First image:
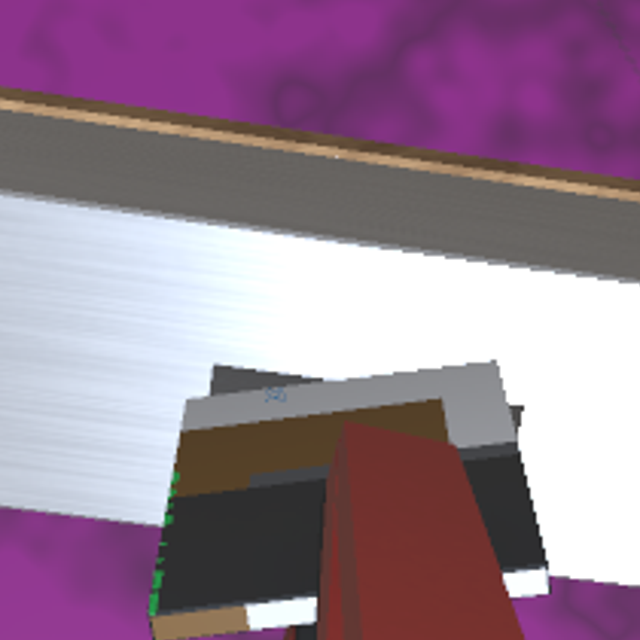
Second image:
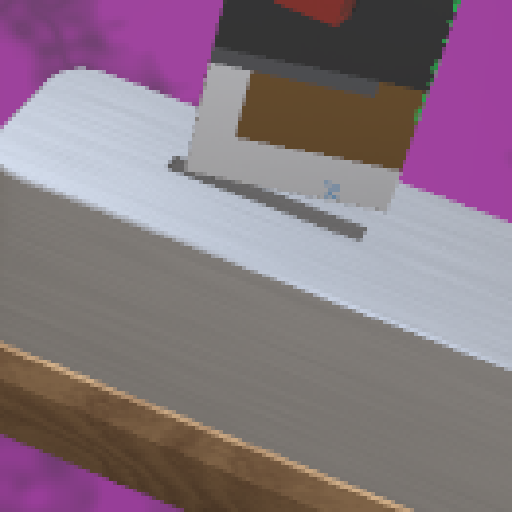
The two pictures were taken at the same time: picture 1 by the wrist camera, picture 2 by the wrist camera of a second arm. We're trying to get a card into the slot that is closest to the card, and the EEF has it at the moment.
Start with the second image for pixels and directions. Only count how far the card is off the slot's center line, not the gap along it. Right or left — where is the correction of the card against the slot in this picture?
Left
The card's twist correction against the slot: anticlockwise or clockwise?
The twist correction is clockwise.
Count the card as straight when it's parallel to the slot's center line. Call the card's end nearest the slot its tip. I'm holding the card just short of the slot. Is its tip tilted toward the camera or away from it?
Toward the camera.
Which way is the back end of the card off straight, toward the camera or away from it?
Away from the camera, by 2°.
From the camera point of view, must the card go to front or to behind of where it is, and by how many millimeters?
To behind, 3 mm
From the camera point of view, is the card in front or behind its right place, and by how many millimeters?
In front, 3 mm
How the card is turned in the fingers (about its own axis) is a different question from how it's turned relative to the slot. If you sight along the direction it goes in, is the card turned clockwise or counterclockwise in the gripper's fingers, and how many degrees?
Counterclockwise, 21 degrees
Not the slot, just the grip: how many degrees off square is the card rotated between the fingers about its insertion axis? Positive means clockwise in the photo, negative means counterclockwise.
-21°
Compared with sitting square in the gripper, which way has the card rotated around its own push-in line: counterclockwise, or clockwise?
It has rotated counterclockwise, by 21 degrees.
